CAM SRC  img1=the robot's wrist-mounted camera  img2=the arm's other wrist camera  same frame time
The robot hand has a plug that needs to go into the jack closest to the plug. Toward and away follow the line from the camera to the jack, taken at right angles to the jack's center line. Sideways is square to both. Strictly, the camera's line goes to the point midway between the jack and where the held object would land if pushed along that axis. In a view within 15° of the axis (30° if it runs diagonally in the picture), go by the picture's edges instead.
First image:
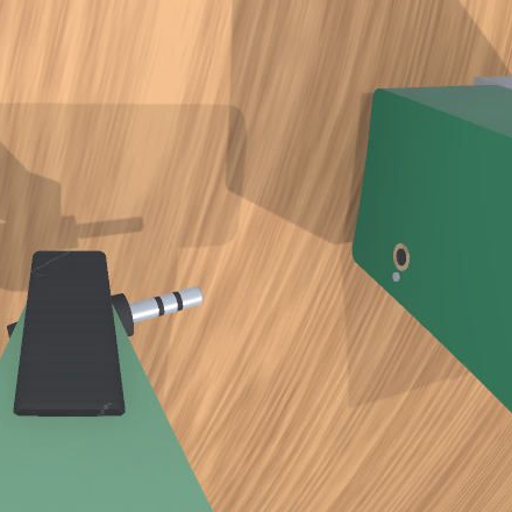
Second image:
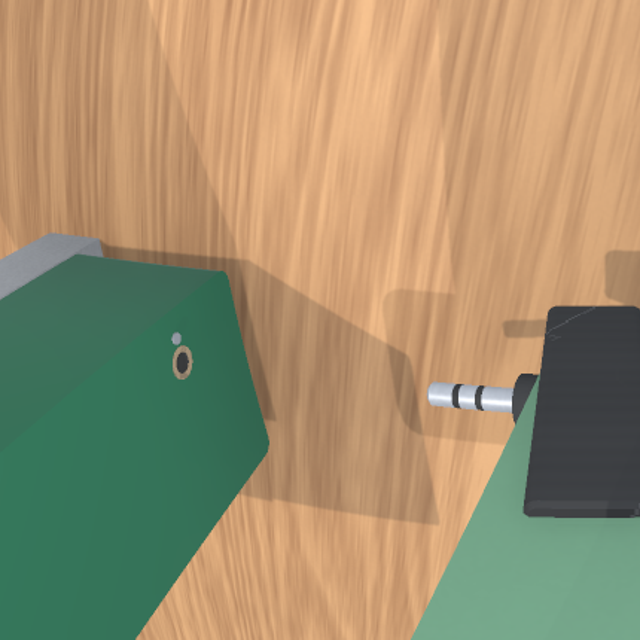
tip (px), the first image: (200, 294)
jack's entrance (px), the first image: (401, 257)
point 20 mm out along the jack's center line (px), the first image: (320, 271)
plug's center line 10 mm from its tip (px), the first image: (148, 308)
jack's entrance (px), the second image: (182, 362)
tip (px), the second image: (430, 393)
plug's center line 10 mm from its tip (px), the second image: (494, 399)
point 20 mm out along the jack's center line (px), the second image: (283, 378)
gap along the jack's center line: 45 mm
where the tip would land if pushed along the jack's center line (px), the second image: (178, 360)
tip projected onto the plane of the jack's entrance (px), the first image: (402, 262)
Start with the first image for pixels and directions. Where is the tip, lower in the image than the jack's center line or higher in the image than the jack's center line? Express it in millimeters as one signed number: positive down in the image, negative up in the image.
1
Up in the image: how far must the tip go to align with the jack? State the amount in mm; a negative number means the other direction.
1
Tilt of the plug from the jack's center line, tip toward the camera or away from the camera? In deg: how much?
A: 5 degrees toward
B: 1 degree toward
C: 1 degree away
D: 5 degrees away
D
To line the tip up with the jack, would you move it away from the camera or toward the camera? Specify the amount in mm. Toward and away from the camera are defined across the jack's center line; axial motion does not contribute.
0 mm
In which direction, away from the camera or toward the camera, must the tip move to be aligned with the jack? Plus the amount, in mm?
0 mm
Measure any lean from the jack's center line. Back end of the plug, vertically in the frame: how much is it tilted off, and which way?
9°, down
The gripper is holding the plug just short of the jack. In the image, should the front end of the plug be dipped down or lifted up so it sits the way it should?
down
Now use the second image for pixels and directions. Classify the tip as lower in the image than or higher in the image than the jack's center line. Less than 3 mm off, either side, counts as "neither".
neither
